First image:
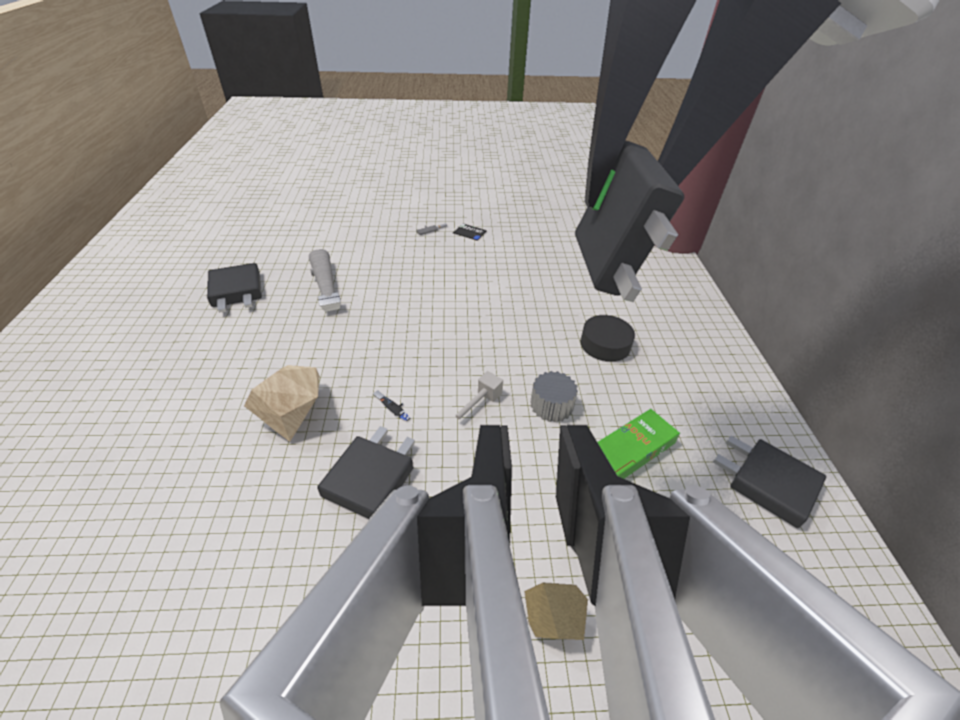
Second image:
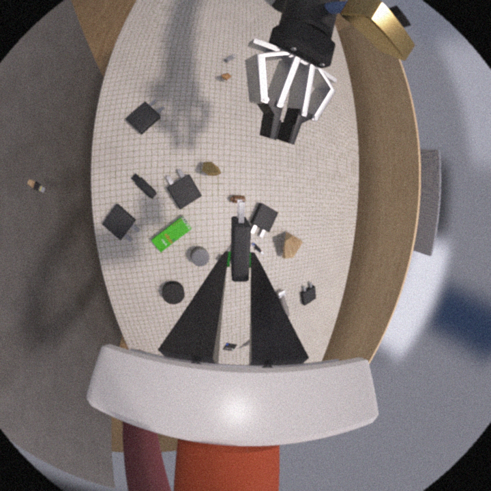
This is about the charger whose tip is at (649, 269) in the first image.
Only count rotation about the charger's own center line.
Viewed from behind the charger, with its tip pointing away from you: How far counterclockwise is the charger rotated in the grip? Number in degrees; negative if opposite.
-5.7
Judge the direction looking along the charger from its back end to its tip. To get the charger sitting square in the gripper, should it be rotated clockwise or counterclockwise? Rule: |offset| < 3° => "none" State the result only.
counterclockwise
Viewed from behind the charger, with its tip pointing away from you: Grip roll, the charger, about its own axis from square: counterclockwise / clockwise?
clockwise
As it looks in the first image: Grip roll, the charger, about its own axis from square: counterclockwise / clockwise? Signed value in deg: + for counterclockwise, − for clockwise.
5.7
